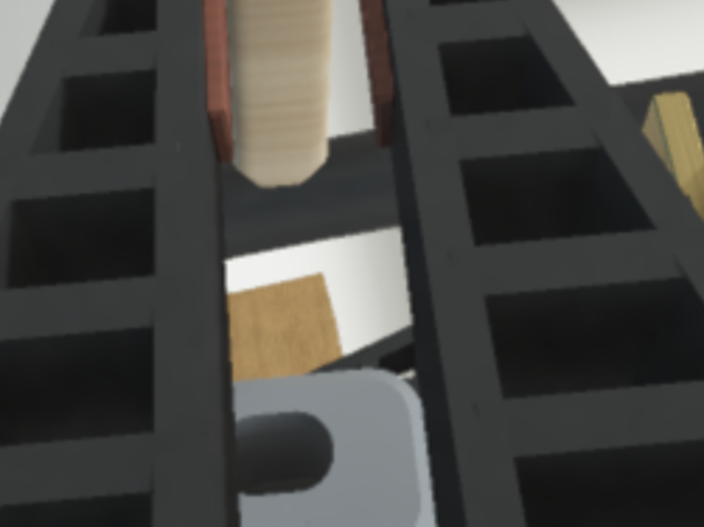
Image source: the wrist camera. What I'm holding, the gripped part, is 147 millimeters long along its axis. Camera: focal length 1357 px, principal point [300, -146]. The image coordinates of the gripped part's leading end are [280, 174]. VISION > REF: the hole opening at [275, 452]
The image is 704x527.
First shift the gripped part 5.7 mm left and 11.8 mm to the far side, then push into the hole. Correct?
No. That move goes the wrong way. Tilt the gripped part's tail end 4 degrees left and 4 degrees to the near side, pivoting on its leading end. Move the gripped part 5.7 mm left and 11.8 mm to the near side. Then push it straight in.
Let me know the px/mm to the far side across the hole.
7.9
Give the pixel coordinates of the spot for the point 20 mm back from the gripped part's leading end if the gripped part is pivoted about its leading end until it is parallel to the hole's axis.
[268, 81]
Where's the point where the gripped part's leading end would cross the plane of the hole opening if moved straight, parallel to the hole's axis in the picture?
[302, 356]
